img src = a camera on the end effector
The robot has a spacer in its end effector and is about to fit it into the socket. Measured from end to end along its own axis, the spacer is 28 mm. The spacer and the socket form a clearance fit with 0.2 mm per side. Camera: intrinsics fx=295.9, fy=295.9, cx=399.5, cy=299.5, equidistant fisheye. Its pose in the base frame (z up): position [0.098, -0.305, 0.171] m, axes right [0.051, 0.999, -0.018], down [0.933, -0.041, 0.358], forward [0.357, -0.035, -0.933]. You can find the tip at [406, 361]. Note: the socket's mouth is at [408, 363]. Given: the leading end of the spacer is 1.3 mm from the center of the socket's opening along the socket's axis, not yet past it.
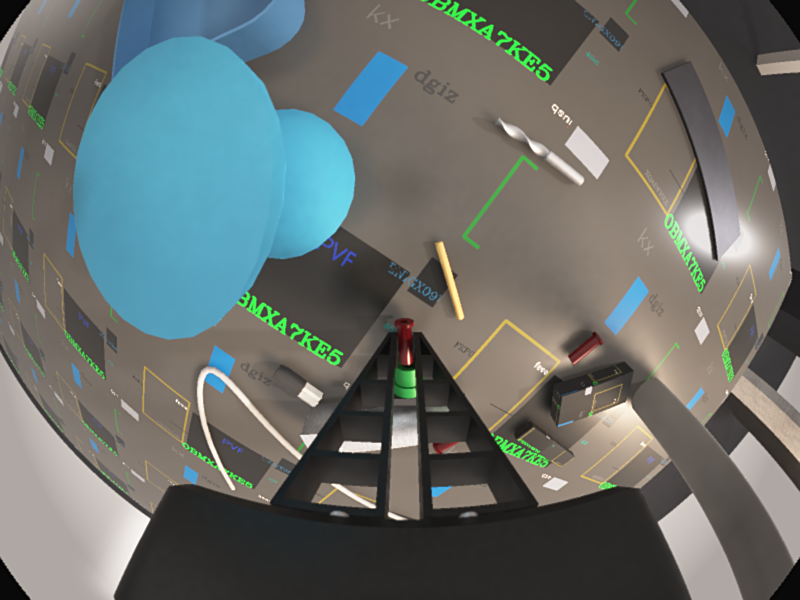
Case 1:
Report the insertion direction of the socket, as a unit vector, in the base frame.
[1.00, -0.02, 0.00]
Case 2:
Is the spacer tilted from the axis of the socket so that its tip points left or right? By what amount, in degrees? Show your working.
Tip at [406, 361]
20 mm back along its center line: [404, 333]
If it were straight, that would be at [405, 333]
The difference has a component of 0.8 px left
At about 1.64 px/mm, that's 0.8 / 1.64 = 0.5 mm
Its tail end leans asin(0.5 / 20) = 1° that way, so its tip points right
Final answer: 1° right
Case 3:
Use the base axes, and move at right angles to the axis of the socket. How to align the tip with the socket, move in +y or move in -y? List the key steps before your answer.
Move right ≈ 1.4 mm, along [0.02, 1.00, -0.01]
Move away from the camera ≈ -0.1 mm, along [0.00, -0.01, -1.00]
y: 1.4 × 1.0 + -0.1 × -0.01 = 1.4 mm
Final answer: +y
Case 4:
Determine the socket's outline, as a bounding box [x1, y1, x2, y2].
[401, 359, 415, 367]
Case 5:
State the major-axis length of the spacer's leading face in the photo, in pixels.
14
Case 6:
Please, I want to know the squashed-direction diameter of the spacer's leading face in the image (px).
7
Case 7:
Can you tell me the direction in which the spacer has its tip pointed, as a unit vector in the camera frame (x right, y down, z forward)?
[0.05, 0.95, 0.32]
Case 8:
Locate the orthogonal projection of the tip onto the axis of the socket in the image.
[408, 361]
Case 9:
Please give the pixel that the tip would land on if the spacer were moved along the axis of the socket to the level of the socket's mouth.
[406, 363]
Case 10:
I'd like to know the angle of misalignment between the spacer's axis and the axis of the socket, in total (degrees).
3
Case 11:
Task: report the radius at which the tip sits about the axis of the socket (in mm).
1.4
